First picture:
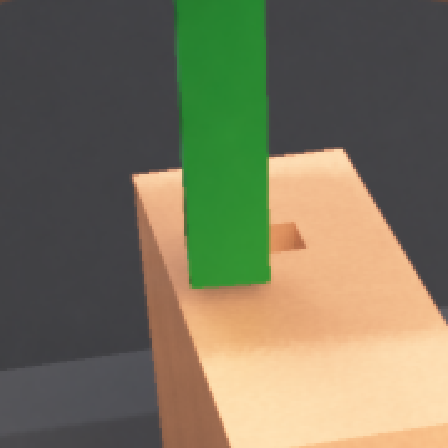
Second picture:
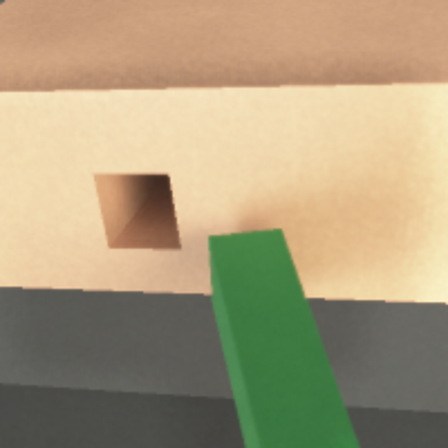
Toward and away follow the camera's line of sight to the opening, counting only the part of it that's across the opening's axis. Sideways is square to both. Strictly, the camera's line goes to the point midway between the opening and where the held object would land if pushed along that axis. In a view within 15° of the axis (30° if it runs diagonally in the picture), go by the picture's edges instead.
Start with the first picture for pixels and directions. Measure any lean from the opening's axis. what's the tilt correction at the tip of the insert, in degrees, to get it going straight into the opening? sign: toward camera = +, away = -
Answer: +25°

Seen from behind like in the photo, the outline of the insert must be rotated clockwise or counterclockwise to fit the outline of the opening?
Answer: counterclockwise

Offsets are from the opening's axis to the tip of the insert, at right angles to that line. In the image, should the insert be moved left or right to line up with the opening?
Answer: Right

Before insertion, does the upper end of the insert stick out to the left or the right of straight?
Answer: right

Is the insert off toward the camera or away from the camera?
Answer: toward the camera

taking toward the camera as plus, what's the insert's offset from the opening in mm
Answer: +14.0 mm
